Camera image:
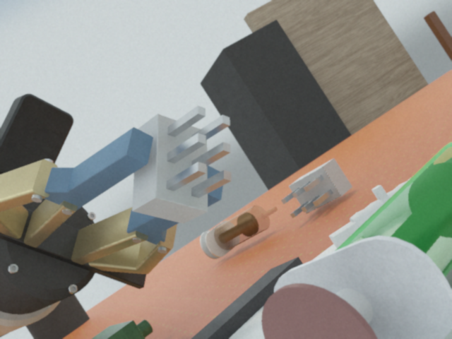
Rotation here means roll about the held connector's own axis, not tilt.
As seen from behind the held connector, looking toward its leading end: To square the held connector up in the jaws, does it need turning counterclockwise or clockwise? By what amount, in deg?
10.0° counterclockwise

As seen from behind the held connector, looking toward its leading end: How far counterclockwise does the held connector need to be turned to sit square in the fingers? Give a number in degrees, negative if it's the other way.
+10.0

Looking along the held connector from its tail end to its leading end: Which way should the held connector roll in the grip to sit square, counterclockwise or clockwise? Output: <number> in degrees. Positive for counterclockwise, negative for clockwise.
+10.0

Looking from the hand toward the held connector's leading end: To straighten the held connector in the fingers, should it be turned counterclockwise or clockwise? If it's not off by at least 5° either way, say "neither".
Counterclockwise
